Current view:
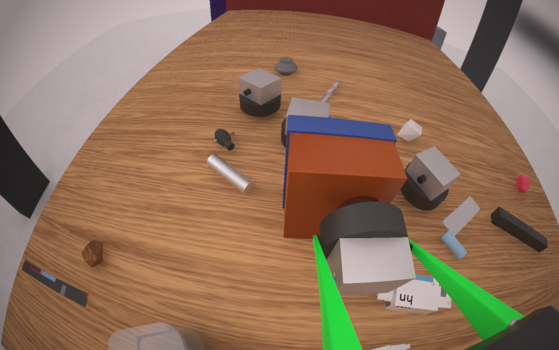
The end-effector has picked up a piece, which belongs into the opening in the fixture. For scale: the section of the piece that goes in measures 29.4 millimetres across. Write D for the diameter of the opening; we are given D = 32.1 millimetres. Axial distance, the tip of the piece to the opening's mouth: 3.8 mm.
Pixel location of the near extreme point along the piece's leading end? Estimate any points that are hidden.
[357, 199]
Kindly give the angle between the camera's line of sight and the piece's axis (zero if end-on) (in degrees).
60°
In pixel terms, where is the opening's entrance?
[358, 208]
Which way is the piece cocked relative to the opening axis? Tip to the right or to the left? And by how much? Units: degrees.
0°
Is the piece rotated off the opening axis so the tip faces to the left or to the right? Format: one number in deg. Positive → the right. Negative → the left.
0
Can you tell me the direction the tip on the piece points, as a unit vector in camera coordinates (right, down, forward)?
[0.02, -0.80, 0.60]
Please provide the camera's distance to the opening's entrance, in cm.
17.7 cm
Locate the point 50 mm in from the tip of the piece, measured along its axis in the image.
[368, 277]
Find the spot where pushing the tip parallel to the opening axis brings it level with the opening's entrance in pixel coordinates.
[358, 203]
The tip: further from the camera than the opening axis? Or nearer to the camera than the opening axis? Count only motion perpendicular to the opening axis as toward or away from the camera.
Nearer
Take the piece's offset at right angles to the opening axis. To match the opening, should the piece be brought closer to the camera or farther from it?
Farther
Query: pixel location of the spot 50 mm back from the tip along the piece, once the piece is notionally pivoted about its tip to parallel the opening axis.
[368, 277]
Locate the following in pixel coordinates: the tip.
[359, 208]
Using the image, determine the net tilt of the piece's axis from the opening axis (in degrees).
0°
